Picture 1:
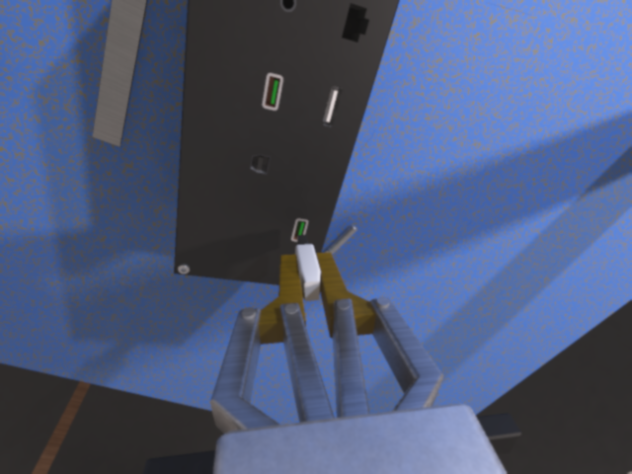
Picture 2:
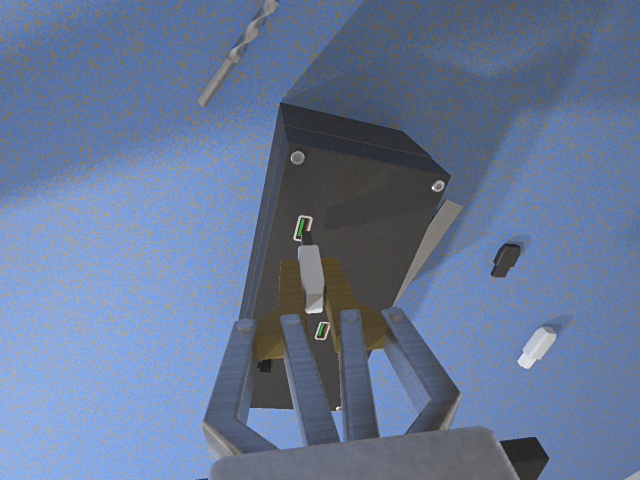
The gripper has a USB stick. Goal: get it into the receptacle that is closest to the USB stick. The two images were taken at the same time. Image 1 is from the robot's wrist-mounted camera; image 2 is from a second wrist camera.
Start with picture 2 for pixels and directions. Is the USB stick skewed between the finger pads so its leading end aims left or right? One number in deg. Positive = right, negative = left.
1
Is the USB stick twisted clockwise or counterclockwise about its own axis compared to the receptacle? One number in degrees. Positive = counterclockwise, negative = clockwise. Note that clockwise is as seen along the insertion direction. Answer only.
13
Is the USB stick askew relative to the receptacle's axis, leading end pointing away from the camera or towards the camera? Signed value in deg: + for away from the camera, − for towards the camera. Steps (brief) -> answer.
Leading end at x=305, y=241
30 mm back along its center line: x=312, y=286
If it were straight, that would be at x=313, y=282
The difference has a component of 3.7 px away from the camera
At about 1.99 px/mm, that's 3.7 / 1.99 = 1.9 mm
Its rear end leans asin(1.9 / 30) = 4° that way, so its leading end points towards the camera
=> -4
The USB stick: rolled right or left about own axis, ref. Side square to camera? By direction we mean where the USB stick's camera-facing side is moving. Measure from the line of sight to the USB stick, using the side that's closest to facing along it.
right
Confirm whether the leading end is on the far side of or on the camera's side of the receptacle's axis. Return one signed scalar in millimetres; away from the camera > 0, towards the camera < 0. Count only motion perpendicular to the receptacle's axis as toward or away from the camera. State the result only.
-0.7
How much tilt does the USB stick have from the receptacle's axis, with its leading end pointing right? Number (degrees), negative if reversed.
1
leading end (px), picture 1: x=301, y=244
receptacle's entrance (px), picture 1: x=299, y=230
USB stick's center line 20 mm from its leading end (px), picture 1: x=306, y=265
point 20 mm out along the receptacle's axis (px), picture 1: x=303, y=250
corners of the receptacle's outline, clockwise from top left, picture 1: x=297, y=220, x=306, y=221, x=301, y=240, x=293, y=239
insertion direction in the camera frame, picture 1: [-0.13, -0.53, 0.84]
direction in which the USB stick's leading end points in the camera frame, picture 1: [-0.15, -0.47, 0.87]
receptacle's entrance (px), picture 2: x=302, y=228
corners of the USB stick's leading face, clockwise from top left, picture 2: x=300, y=231, x=310, y=230, x=310, y=251, x=300, y=252
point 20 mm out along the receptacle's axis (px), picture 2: x=307, y=251
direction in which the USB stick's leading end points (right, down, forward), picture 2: [-0.11, -0.58, 0.81]
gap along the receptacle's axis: 13.1 mm
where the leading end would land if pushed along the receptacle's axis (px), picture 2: x=303, y=227
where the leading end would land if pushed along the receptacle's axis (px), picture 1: x=299, y=231
